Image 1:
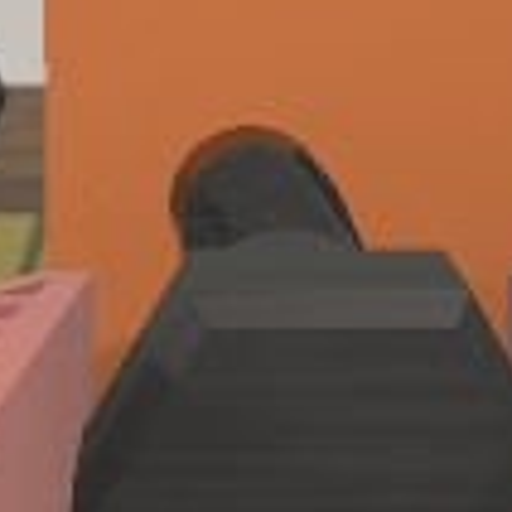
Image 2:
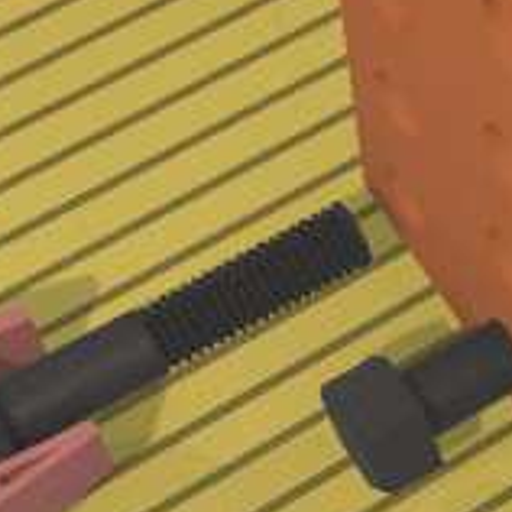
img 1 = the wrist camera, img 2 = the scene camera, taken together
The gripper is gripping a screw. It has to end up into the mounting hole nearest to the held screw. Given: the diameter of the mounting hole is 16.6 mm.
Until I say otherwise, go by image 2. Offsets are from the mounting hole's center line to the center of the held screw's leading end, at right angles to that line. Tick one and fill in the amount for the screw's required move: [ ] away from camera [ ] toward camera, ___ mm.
Away from camera, 1 mm

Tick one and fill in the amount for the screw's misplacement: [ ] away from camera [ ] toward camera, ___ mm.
Toward camera, 1 mm

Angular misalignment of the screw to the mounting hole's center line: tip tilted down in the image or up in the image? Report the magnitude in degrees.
0°

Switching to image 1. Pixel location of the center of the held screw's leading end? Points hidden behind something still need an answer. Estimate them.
(262, 221)

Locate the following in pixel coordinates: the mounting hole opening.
(249, 206)

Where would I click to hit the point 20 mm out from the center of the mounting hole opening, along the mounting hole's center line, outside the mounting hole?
(255, 240)

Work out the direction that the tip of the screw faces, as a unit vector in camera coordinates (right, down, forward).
[0.00, -0.26, 0.97]

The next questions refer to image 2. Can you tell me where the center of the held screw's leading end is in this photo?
(354, 232)

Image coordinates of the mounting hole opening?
(406, 201)

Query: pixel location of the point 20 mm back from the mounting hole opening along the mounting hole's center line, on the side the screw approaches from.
(325, 245)

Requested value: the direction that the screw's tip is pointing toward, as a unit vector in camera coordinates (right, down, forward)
[0.83, -0.47, 0.30]

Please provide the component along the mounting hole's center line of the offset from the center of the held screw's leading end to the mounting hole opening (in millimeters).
13

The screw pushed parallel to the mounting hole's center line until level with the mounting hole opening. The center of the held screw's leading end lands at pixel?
(408, 203)

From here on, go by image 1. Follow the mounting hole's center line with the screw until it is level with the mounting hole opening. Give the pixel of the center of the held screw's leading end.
(257, 200)

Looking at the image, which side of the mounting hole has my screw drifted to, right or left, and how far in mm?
Right, 1 mm
